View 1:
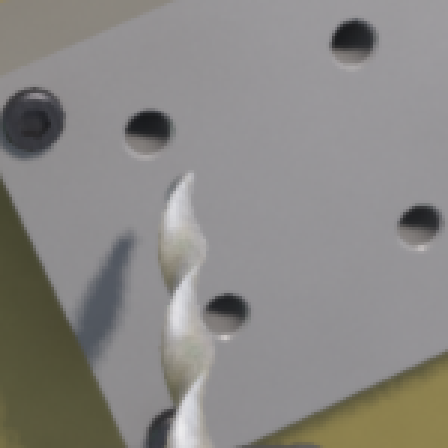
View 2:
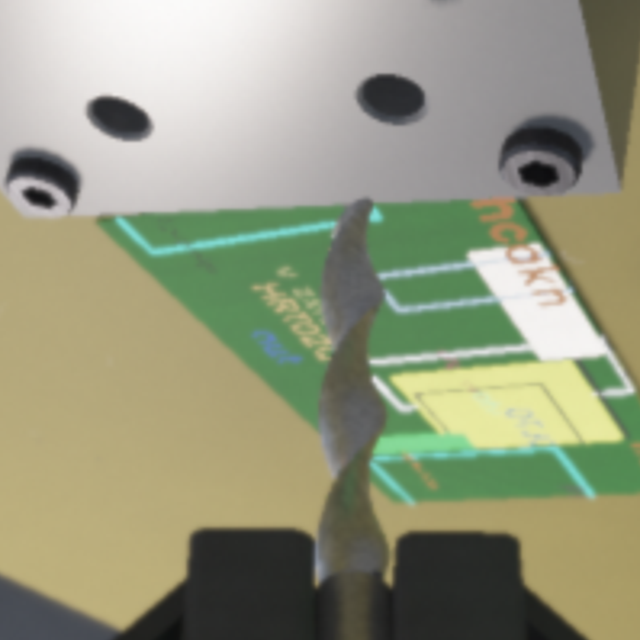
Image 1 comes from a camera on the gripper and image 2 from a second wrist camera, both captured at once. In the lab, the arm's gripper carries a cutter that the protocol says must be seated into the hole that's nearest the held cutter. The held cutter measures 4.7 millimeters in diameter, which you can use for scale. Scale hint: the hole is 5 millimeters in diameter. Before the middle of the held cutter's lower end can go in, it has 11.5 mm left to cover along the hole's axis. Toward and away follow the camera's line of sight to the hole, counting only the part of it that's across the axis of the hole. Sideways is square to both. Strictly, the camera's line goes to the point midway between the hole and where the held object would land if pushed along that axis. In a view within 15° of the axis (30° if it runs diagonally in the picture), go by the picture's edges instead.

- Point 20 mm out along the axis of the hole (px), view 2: (346, 327)
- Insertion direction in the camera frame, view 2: [0.18, -0.94, 0.29]
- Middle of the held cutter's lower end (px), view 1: (180, 187)
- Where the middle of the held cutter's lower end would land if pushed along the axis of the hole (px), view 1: (158, 140)
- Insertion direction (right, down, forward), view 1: [-0.19, -0.23, 0.96]
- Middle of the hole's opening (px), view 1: (148, 134)
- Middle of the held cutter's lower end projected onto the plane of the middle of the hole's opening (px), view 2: (379, 91)
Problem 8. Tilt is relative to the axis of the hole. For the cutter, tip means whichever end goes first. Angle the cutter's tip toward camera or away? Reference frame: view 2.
toward
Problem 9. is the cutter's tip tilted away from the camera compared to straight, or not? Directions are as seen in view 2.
yes
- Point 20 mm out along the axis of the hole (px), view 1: (187, 222)
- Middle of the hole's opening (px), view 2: (392, 100)
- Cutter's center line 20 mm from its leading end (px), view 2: (353, 418)
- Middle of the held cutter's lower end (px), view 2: (353, 219)
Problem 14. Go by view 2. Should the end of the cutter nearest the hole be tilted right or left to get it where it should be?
right
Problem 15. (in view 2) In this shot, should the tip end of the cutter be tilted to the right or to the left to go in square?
It should be tilted to the right.
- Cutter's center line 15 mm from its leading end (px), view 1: (185, 308)
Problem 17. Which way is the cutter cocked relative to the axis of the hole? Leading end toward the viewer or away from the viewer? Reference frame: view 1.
Toward
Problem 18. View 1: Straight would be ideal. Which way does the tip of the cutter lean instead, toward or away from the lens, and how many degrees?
Toward the lens, 13.5°
